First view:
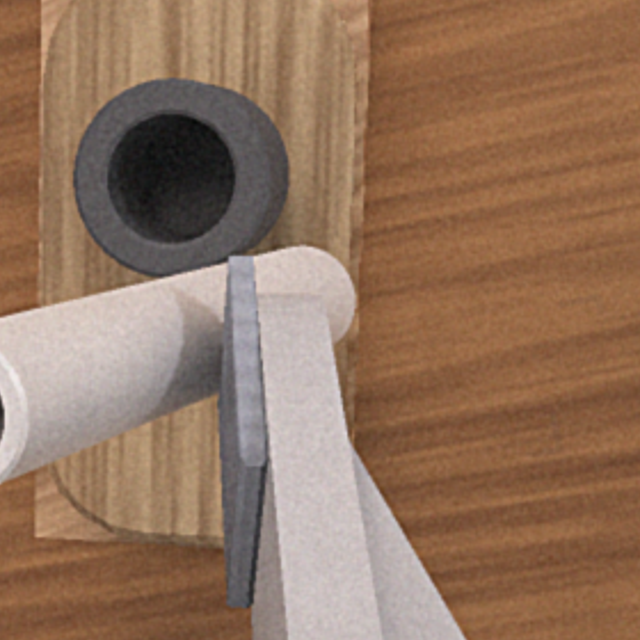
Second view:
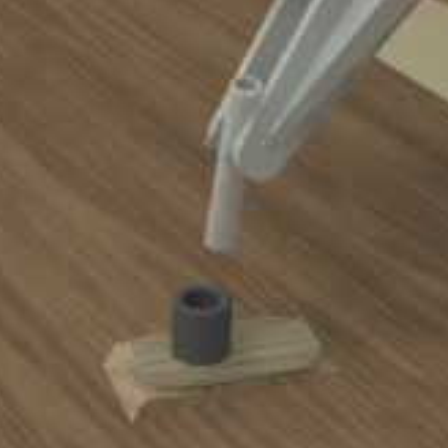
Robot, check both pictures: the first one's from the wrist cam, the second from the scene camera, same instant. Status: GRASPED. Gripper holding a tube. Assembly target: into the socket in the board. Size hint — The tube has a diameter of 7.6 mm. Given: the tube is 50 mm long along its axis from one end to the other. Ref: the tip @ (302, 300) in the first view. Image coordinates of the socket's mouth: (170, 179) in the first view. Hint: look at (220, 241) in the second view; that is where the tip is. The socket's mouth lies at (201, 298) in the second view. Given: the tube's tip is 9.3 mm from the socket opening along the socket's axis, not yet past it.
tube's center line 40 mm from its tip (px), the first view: (46, 383)
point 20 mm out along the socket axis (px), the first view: (121, 185)
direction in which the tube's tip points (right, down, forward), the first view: [0.44, -0.14, 0.89]
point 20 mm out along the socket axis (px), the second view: (203, 228)
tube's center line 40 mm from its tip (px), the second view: (241, 117)
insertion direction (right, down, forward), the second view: [-0.09, 0.84, 0.53]
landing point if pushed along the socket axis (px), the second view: (219, 273)
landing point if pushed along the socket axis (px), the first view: (313, 290)

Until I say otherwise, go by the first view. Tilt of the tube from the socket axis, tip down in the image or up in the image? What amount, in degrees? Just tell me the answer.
up, 2°

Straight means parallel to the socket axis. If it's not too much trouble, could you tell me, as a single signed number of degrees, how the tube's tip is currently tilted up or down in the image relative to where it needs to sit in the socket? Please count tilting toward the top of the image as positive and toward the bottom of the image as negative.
+2°

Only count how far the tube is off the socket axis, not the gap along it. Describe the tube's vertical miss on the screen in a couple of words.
Too far down

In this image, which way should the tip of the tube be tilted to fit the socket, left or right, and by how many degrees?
Left, 14 degrees
